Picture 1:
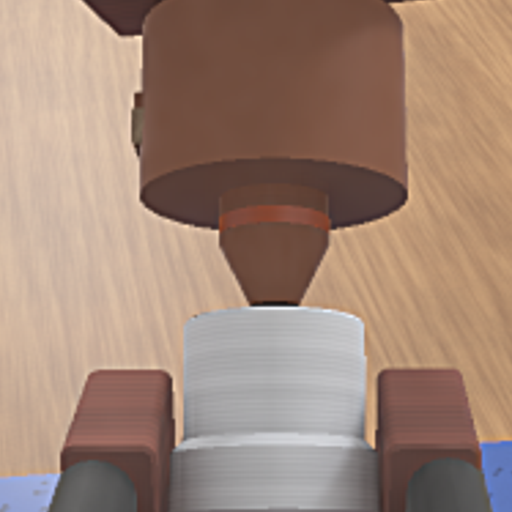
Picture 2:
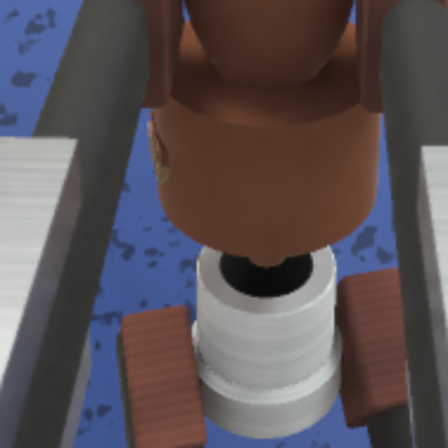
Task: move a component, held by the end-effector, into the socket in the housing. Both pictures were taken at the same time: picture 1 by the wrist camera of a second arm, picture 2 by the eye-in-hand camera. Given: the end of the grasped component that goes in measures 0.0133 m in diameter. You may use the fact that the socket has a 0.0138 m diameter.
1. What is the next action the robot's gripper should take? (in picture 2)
It's lined up and straight, so slide it straight in.
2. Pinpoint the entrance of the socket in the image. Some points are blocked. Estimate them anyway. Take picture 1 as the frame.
(274, 323)
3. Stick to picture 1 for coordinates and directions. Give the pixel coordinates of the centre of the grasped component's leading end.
(274, 306)
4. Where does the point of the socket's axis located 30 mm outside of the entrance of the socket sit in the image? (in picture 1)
(273, 85)
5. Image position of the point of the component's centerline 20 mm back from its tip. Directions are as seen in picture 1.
(273, 146)
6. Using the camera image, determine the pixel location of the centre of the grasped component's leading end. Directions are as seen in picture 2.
(267, 253)
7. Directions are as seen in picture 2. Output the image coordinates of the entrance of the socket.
(266, 263)
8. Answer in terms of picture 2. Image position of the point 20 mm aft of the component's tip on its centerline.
(268, 145)
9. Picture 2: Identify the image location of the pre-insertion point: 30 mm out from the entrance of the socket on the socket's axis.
(268, 99)
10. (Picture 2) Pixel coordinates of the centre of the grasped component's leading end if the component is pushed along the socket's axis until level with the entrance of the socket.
(266, 264)
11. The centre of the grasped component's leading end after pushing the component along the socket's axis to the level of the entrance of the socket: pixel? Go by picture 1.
(274, 323)
